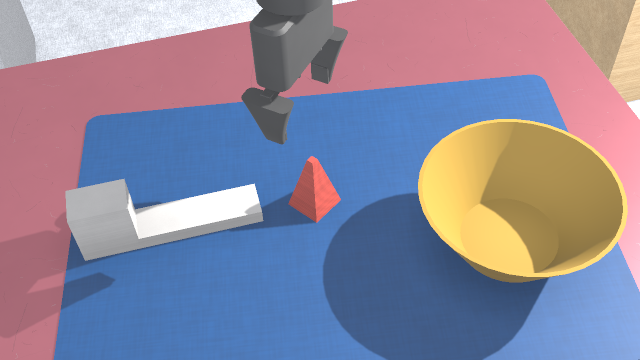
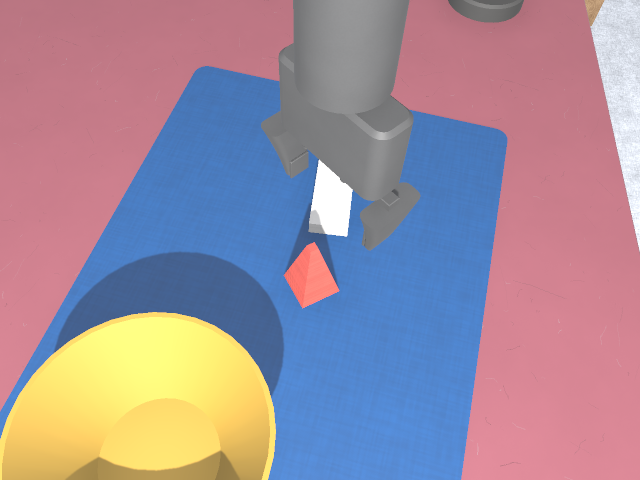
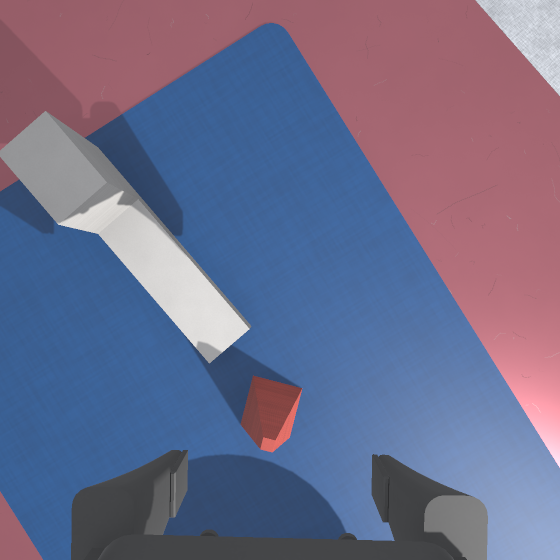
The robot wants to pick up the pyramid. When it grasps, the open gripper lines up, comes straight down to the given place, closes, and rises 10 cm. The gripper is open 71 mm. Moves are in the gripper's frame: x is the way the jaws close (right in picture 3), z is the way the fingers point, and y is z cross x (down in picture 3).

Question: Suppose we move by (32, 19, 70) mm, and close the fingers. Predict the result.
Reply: A finger hits the pyramid on the way in.

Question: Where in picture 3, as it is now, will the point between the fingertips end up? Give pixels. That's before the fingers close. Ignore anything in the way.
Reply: (335, 441)

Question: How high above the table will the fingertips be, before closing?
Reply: 38 mm

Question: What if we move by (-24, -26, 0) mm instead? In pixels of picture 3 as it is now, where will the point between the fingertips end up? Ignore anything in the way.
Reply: (218, 404)

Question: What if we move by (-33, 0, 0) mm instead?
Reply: (195, 469)
